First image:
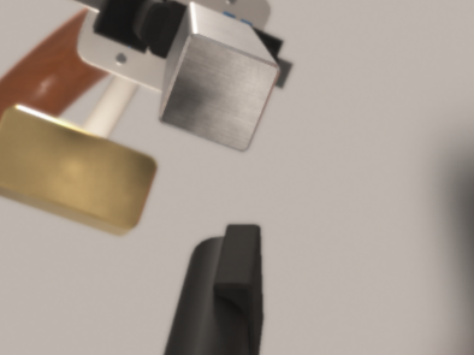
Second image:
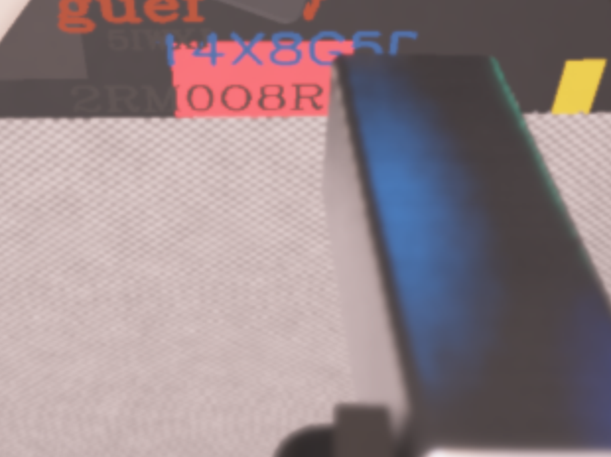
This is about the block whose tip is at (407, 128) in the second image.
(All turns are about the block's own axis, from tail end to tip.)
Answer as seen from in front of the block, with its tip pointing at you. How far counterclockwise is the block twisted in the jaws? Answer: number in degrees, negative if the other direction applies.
+3

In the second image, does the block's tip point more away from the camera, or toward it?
Away

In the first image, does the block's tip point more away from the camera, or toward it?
Toward

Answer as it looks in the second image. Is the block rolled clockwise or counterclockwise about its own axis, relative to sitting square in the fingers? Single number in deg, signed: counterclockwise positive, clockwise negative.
-3
